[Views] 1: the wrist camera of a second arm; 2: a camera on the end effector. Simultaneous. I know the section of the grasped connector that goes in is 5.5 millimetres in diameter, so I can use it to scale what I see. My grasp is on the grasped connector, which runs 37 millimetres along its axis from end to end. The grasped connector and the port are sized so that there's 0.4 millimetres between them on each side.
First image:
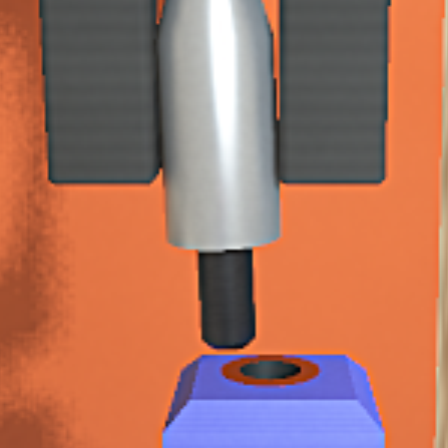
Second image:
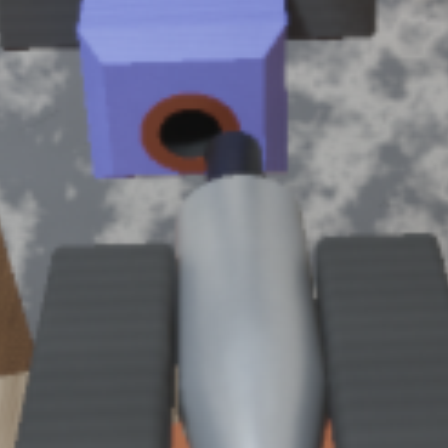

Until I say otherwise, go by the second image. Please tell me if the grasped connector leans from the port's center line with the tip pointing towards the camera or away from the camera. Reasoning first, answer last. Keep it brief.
If it were straight, the grasped connector would be seen about 40° from end-on
It's seen about 38° from end-on
Its tail end leans 40 - 38 = 2° towards the camera, so its tip points away from the camera
So: away
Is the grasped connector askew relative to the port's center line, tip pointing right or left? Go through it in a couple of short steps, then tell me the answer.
Tip at (232, 148)
30 mm back along its center line: (254, 403)
If it were straight, that would be at (239, 418)
The difference has a component of 14.6 px right
At about 13.6 px/mm, that's 14.6 / 13.6 = 1.1 mm
Its tail end leans asin(1.1 / 30) = 2° that way, so its tip points left
So: left
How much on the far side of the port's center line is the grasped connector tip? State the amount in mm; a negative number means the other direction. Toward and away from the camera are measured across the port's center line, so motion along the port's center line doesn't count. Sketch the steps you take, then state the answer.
The second image: tip at (232, 148), port at (190, 133)
The first image: tip at (229, 344), port at (270, 370)
Let g be the gap along the axis, d the offset away from the second image's camera, and s the offset to the right in the second image
s ≈ 4.1 mm
In the second image it looks 1.4 mm out along the axis: 0.64 g + 0.77 d - 0.02 s = 1.4
In the first image it looks 2.5 mm out along the axis: 0.95 g + 0.31 d + 0.01 s = 2.5
Solving: g = 2.7 mm, d = -0.3 mm
So: -0.3
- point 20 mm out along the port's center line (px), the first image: (270, 172)
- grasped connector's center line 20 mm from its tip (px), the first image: (219, 145)
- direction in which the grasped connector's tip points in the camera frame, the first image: [0.04, 0.99, 0.16]
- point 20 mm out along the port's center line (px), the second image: (186, 290)
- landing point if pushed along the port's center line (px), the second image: (232, 130)
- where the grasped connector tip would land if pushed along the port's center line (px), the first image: (229, 370)
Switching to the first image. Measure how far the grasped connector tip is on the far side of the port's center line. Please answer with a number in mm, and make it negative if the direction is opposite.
-0.1
